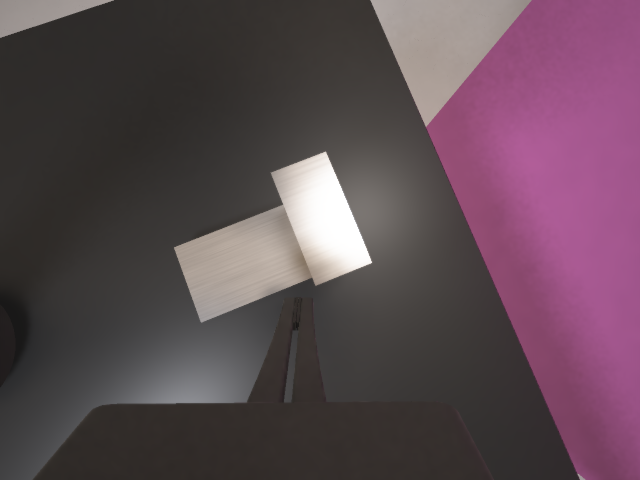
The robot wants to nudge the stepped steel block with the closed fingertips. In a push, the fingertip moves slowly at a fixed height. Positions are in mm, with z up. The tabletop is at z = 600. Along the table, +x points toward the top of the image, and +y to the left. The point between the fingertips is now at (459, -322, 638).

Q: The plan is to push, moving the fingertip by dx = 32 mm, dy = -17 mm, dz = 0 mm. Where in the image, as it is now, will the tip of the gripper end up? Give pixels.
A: (328, 244)

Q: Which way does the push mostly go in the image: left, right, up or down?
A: up

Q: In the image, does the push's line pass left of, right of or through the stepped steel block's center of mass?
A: Right of it

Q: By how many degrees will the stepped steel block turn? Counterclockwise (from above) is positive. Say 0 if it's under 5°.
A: 24

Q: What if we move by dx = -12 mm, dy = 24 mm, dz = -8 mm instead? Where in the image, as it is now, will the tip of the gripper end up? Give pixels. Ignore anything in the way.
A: (260, 318)
